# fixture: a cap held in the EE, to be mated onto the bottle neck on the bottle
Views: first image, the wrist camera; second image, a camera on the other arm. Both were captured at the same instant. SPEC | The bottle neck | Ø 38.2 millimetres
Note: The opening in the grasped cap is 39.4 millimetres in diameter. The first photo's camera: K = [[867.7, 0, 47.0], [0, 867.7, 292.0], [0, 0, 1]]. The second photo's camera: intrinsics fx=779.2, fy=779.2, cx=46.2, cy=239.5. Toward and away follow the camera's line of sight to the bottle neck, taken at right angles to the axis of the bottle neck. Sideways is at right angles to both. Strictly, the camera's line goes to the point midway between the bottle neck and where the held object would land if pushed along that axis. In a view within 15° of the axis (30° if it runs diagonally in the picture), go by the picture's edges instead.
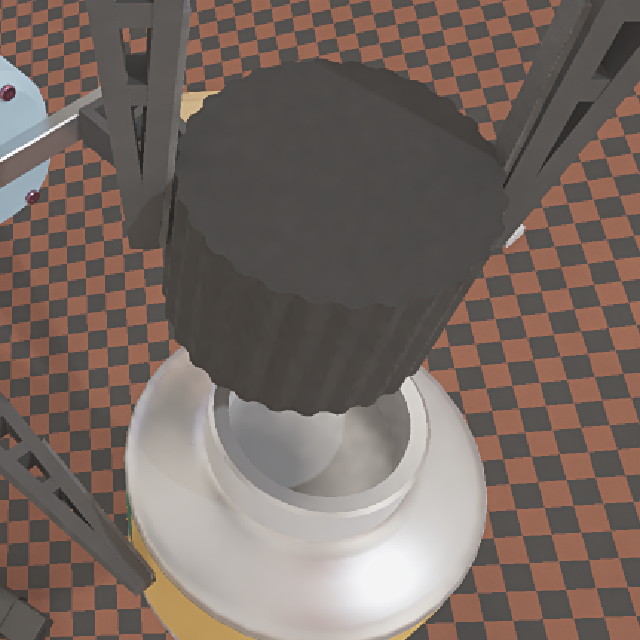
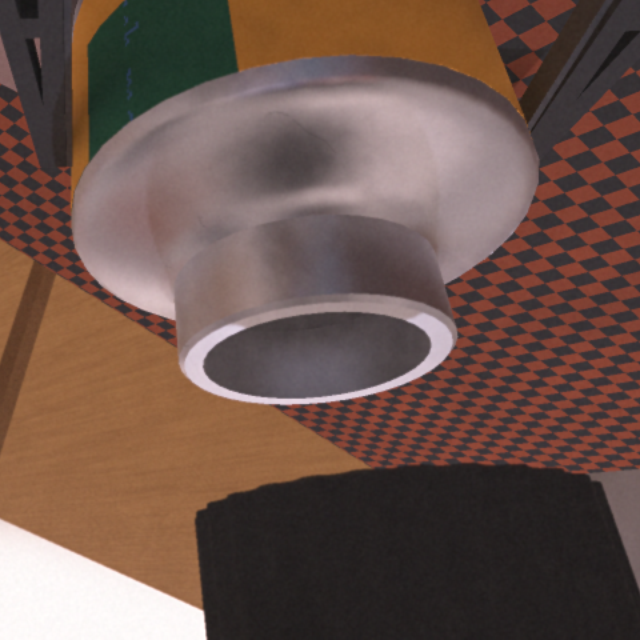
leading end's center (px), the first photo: (296, 294)
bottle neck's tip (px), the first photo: (318, 412)
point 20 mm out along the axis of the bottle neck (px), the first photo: (338, 357)
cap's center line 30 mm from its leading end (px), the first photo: (336, 171)
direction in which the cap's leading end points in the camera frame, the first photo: [0.06, 0.55, 0.84]
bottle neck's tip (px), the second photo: (313, 360)
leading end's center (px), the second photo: (383, 510)
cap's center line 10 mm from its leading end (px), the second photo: (403, 605)
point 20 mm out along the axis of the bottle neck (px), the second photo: (337, 503)
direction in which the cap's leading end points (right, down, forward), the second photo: [0.00, -0.86, 0.50]
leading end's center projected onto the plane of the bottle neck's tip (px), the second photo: (346, 326)
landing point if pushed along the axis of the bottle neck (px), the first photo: (278, 364)
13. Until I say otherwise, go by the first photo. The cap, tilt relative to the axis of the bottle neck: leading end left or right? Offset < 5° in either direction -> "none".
none
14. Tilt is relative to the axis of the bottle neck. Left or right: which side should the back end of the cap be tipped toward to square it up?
Left
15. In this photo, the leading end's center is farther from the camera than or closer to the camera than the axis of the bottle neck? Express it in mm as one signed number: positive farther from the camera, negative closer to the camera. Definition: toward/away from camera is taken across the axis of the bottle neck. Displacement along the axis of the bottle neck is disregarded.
7
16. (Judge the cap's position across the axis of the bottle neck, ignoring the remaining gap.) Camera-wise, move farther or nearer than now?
Nearer
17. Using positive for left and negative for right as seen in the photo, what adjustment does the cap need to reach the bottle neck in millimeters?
-9 mm
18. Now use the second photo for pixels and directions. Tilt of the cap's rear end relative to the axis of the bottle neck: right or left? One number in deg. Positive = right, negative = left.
1
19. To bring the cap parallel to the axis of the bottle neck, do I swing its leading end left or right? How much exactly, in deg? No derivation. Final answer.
right, 1°
